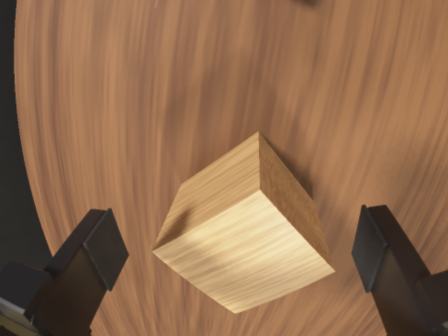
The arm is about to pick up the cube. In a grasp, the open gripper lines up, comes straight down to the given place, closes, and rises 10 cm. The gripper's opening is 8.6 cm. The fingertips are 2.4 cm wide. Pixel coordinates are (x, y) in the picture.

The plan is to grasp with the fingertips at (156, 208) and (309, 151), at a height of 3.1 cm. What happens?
It's held firmly, and lifts cleanly.
